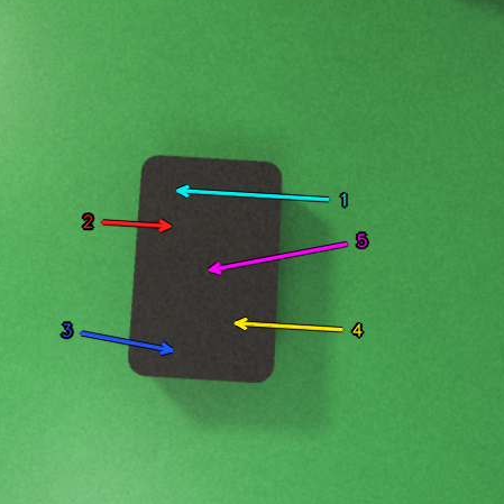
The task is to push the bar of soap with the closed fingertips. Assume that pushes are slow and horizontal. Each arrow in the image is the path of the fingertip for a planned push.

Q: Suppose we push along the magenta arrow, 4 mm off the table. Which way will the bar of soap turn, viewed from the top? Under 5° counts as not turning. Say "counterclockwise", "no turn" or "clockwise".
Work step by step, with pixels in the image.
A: The push goes from (346, 244) to (210, 269).
In the image, it goes mostly left.
The center of mass is at (205, 269).
The push's line passes through the center of mass.
Pushing left, through the center of mass, slides it with almost no turn.
Answer: no turn
